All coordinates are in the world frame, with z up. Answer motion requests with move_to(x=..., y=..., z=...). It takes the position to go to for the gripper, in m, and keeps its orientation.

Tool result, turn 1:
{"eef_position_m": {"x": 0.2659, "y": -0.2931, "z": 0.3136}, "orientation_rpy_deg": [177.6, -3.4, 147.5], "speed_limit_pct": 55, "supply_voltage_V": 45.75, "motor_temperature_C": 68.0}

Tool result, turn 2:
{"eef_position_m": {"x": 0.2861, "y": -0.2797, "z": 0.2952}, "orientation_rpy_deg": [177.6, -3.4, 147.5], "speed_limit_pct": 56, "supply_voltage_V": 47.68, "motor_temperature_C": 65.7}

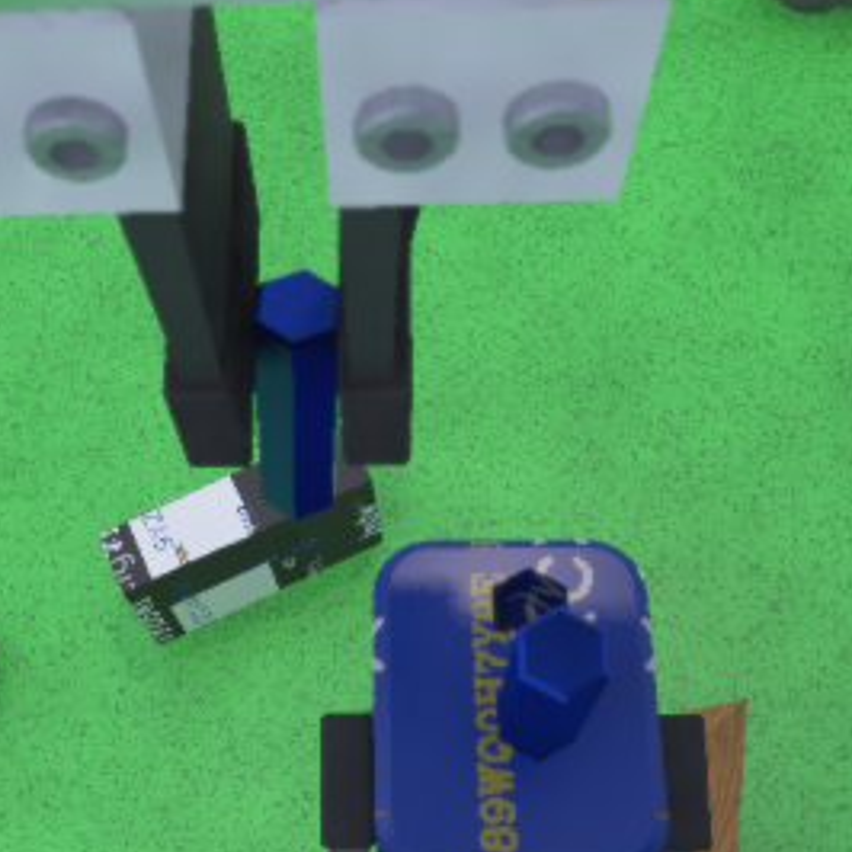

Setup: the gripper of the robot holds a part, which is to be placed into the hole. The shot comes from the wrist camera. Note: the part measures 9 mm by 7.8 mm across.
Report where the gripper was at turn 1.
{"x": 0.2659, "y": -0.2931, "z": 0.3136}

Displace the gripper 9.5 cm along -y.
move_to(x=0.2861, y=-0.3747, z=0.2952)
